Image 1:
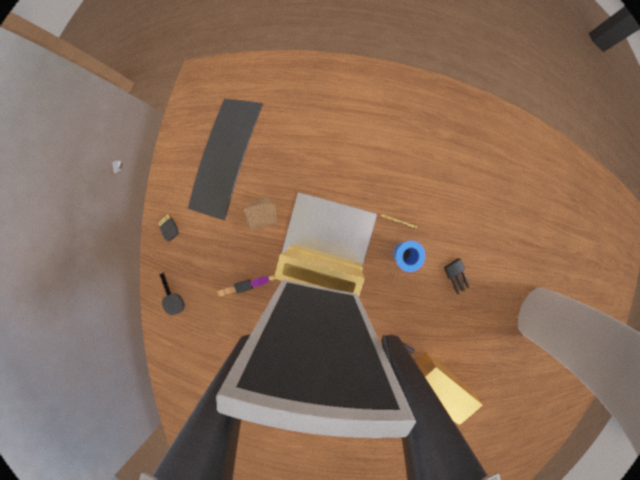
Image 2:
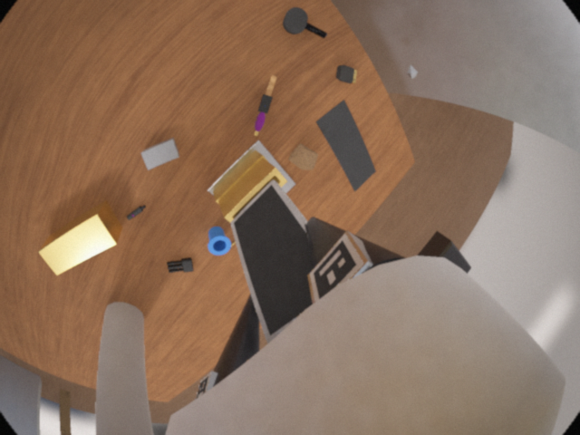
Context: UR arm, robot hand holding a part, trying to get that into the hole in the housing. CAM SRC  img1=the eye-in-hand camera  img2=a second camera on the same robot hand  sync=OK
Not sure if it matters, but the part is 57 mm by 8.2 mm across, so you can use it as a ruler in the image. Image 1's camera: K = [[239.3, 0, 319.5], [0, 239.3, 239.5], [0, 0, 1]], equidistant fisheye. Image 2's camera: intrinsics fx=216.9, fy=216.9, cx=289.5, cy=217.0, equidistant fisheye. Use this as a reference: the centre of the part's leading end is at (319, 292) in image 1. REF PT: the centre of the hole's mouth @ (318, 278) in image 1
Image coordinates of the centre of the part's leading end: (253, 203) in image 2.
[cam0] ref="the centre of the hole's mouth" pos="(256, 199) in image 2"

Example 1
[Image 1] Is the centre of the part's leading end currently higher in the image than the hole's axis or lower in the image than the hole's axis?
lower
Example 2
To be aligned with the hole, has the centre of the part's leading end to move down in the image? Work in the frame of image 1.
no
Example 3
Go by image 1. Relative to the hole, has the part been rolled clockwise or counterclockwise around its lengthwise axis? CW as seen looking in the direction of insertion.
counterclockwise
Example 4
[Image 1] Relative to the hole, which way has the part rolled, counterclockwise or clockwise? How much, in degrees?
counterclockwise, 4 degrees
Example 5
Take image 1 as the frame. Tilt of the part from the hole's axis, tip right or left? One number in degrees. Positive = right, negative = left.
-4
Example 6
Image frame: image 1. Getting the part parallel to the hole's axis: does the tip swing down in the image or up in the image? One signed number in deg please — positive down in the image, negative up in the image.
2
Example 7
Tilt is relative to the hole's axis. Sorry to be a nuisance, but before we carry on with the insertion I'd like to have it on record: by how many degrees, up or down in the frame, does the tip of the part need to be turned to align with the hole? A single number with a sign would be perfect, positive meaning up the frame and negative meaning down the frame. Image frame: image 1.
-2°
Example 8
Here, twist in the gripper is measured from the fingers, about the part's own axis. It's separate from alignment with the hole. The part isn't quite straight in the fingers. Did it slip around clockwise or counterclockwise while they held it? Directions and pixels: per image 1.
It slipped around clockwise, 12 degrees.
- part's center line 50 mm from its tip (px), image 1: (319, 320)
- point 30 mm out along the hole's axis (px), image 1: (315, 289)
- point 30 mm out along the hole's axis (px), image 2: (266, 213)
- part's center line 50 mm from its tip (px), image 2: (269, 236)
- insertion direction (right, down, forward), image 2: [-0.43, -0.47, 0.77]
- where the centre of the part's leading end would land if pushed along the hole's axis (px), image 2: (249, 197)
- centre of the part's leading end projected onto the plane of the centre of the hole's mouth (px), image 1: (320, 287)
